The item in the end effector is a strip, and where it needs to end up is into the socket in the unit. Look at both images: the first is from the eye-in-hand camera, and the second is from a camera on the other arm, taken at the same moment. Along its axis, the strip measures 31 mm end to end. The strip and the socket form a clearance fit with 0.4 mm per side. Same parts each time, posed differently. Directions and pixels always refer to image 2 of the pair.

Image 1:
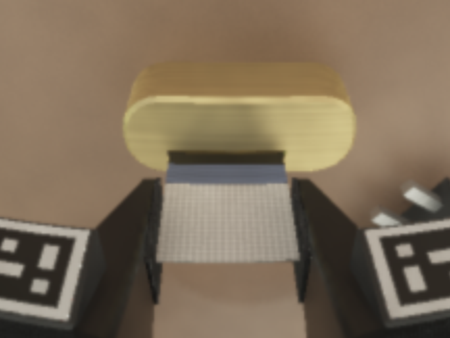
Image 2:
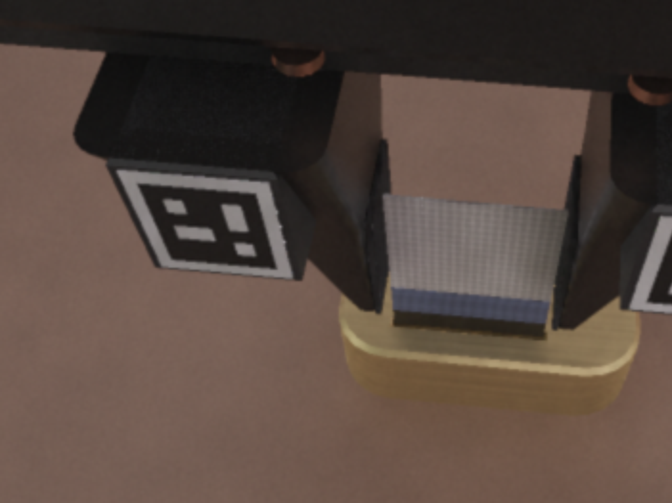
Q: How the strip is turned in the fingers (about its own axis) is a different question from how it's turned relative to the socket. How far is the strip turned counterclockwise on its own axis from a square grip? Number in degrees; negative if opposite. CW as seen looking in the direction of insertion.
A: 0.0
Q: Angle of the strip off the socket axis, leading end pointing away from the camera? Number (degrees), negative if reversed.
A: 0.0
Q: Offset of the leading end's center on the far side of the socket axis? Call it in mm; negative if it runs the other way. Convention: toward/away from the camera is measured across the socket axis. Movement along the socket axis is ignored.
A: 0
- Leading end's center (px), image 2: (468,328)

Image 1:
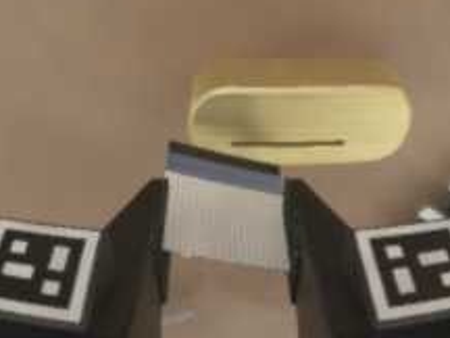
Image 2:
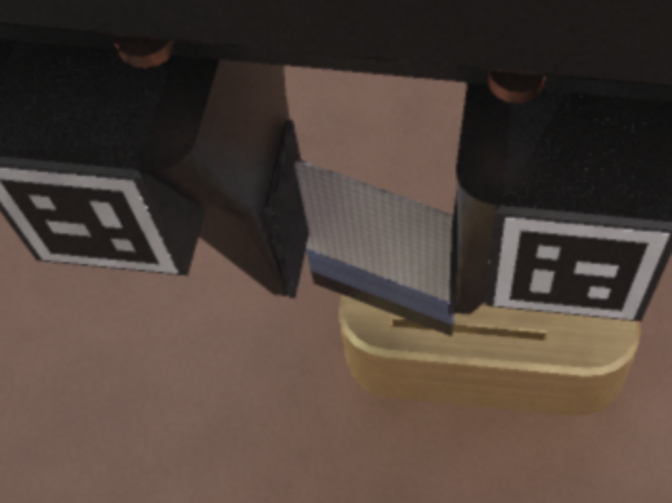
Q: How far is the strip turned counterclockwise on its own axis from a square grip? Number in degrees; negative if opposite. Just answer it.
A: -17.2
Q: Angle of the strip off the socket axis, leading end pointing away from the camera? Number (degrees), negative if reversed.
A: +3.4
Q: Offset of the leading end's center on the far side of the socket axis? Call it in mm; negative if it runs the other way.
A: +2
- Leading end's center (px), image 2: (382,308)

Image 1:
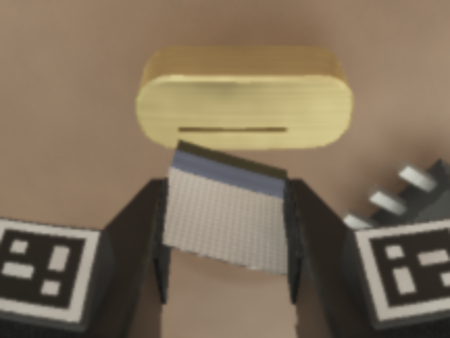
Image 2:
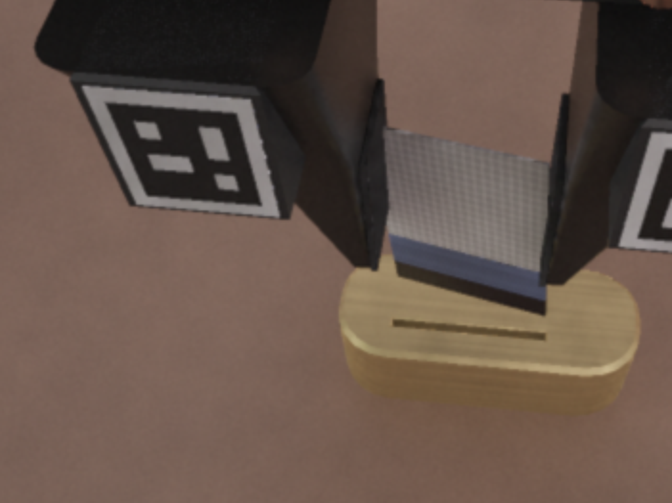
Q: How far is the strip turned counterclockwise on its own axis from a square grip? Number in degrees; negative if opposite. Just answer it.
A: -16.7
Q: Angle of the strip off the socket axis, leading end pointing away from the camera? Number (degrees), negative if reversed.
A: -2.6
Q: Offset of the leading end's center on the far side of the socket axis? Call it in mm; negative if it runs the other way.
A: 0
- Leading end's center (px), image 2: (470,294)

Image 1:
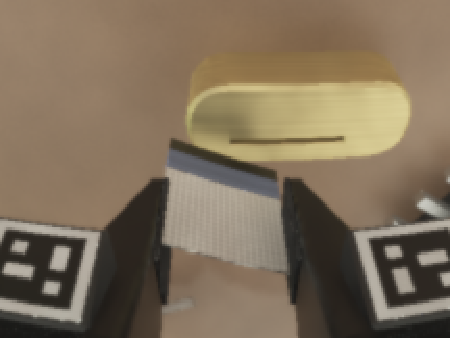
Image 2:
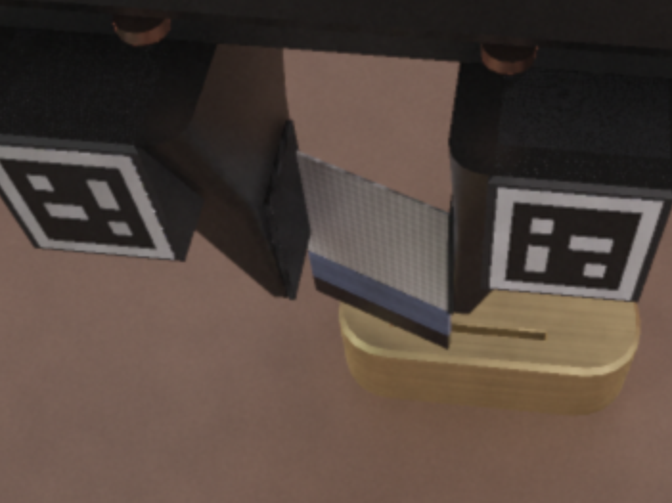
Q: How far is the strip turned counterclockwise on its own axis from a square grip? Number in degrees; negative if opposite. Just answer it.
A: -22.3
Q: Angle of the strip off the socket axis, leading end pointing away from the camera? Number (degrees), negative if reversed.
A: -2.2
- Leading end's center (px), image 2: (381,317)

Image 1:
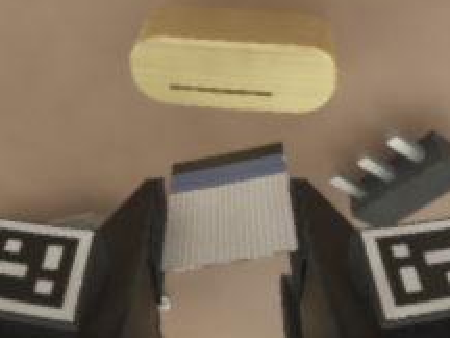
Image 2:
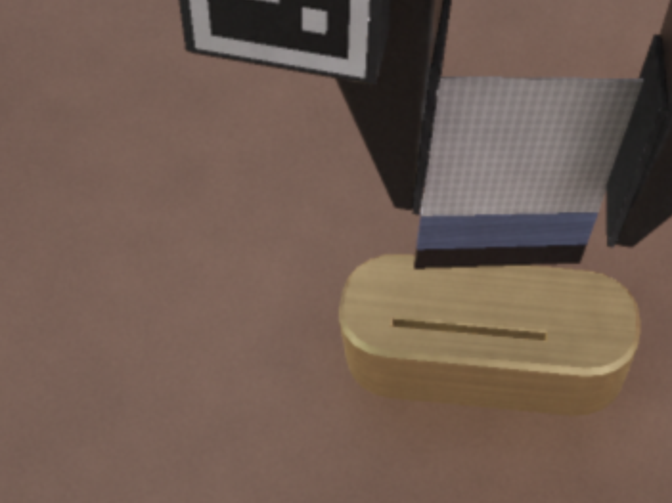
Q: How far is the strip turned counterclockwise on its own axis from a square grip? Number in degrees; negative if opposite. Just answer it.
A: +15.8
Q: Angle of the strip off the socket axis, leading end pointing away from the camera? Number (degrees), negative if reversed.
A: -7.8
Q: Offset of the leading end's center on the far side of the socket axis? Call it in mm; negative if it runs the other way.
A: -1
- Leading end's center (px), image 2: (498,264)

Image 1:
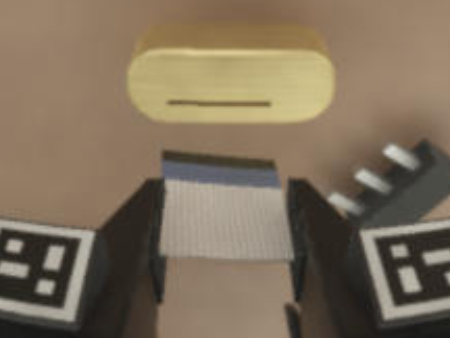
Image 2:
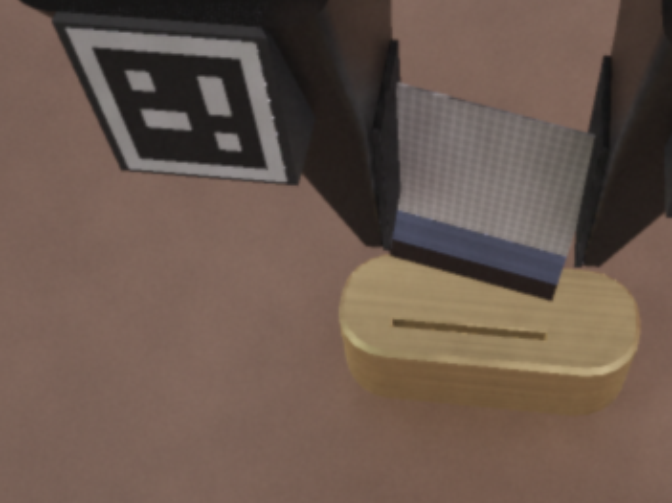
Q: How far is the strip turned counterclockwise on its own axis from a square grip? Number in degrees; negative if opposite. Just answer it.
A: -9.9
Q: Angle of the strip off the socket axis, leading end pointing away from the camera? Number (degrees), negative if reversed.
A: -2.5
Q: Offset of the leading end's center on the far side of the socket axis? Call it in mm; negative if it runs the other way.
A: -2
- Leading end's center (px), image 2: (471,276)
